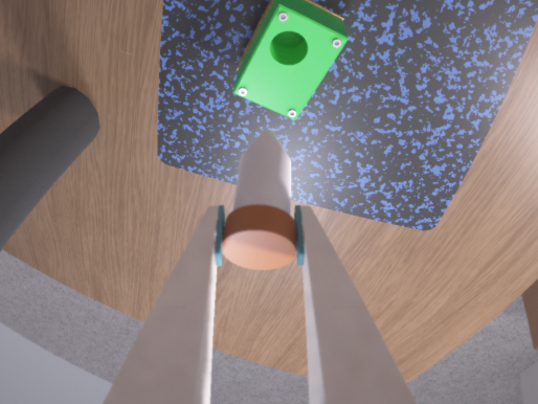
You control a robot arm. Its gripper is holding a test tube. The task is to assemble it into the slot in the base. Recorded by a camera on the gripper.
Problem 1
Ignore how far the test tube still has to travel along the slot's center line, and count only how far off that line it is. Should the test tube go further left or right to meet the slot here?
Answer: right
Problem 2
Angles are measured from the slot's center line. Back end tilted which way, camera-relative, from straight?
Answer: Away from the camera.
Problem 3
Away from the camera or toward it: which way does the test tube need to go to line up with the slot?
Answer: away
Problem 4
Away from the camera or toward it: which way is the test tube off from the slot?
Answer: toward
